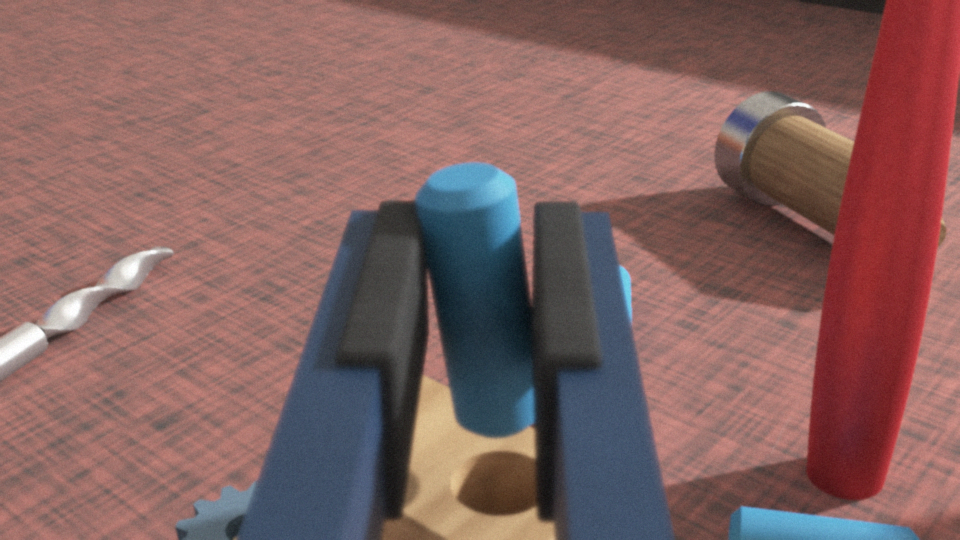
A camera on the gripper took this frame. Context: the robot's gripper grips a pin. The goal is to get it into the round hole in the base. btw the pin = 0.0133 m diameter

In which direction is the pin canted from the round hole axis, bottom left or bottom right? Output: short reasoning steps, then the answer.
Bottom at [501, 419]
30 mm back along its center line: [472, 236]
If it were straight, that would be at [497, 237]
The difference has a component of 25.1 px left
At about 7.46 px/mm, that's 25.1 / 7.46 = 3.4 mm
Its rear end leans asin(3.4 / 30) = 7° that way, so its bottom points right
So: right
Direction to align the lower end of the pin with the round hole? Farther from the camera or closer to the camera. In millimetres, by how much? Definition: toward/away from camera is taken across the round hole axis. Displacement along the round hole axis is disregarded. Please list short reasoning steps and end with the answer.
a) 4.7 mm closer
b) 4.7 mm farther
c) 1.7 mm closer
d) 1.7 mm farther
Bottom at [501, 419], round hole at [500, 482]
Gap along the axis ≈ 7.8 mm
Pushed straight in, it lands at [502, 461]
Its miss has a component of 20.5 px farther from the camera
Scale that way ≈ 4.33 px/mm
Offset = 20.5 / 4.33 = 4.7 mm
So: a
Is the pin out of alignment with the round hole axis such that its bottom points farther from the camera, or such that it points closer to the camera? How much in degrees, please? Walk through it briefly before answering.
Bottom at [501, 419]
30 mm back along its center line: [472, 236]
If it were straight, that would be at [497, 237]
The difference has a component of 2.8 px farther from the camera
At about 3.35 px/mm, that's 2.8 / 3.35 = 0.8 mm
Its rear end leans asin(0.8 / 30) = 2° that way, so its bottom points closer to the camera
So: 2 degrees closer
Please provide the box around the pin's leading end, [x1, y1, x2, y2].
[469, 401, 532, 438]
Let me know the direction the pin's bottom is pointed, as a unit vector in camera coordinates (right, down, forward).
[0.14, 0.89, 0.44]
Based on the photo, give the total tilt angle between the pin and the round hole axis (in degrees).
7
